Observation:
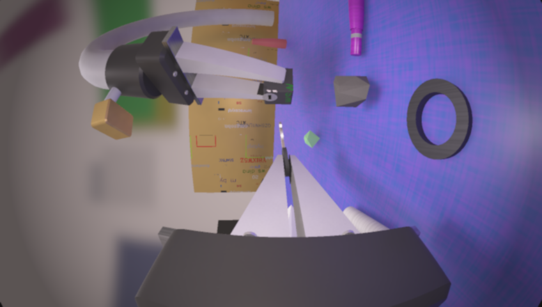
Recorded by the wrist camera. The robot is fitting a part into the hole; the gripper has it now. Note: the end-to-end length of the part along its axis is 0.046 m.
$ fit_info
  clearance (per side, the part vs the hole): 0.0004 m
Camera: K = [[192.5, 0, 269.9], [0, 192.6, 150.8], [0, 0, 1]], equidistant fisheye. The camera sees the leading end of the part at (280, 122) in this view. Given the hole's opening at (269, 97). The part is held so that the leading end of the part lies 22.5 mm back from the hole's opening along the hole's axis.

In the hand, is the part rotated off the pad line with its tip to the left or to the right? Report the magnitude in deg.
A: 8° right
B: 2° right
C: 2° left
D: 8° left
D

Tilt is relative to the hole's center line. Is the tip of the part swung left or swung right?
It's swung left.

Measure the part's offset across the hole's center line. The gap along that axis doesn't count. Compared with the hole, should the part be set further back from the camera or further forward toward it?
Further forward

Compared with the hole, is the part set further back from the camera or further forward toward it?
Further back

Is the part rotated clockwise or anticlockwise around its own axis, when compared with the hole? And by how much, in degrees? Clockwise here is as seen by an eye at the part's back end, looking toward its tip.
Hard to tell from this view: somewhere between 43° clockwise and 12° anticlockwise. I'd look again from closer, or from another side.

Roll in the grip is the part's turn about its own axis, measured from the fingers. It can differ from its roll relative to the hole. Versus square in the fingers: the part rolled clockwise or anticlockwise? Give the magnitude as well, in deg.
Unclear from this view: probably between 14° clockwise and 41° anticlockwise. I'd look again from closer, or from another side.

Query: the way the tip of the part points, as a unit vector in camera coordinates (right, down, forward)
[-0.11, -0.96, 0.27]

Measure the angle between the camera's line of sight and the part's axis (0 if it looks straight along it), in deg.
66

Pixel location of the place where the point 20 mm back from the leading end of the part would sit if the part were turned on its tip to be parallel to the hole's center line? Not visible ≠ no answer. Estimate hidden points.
(279, 144)
